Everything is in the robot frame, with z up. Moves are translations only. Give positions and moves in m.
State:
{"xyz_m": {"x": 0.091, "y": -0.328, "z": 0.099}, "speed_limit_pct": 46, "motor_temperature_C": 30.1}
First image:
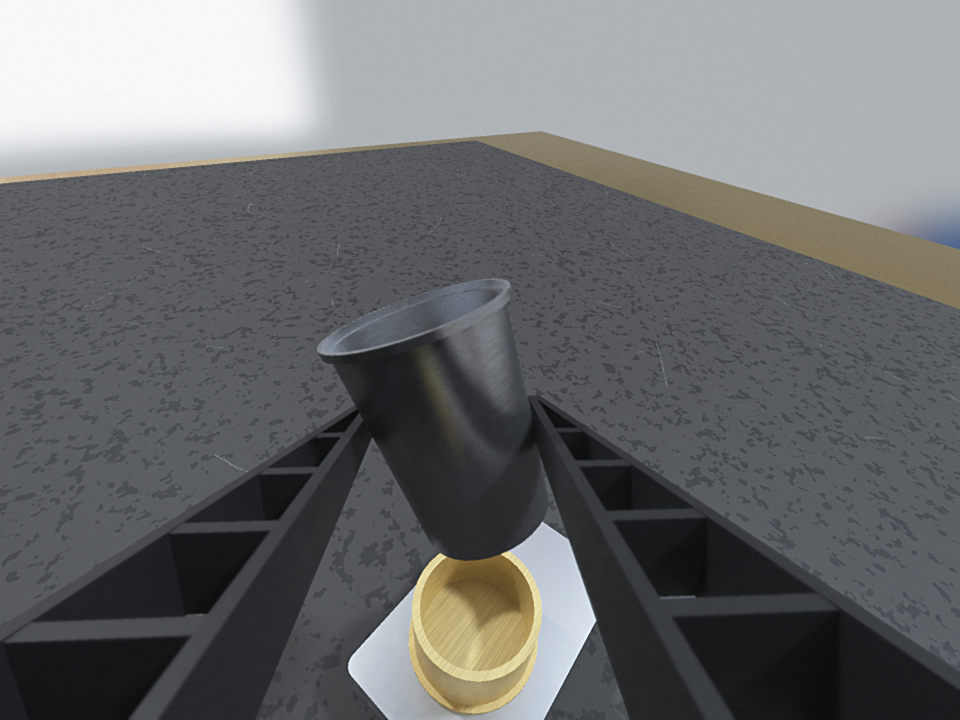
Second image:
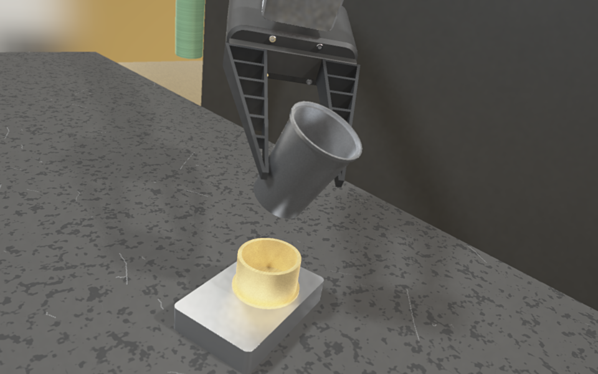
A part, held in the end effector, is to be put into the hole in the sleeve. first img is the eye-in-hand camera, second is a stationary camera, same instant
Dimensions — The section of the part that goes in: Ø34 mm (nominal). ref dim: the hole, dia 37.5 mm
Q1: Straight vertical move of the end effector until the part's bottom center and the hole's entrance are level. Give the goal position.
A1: {"x": 0.091, "y": -0.328, "z": 0.052}

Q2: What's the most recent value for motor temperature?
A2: 30.1 C

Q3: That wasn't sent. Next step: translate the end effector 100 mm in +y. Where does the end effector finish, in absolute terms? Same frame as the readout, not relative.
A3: {"x": 0.091, "y": -0.228, "z": 0.099}
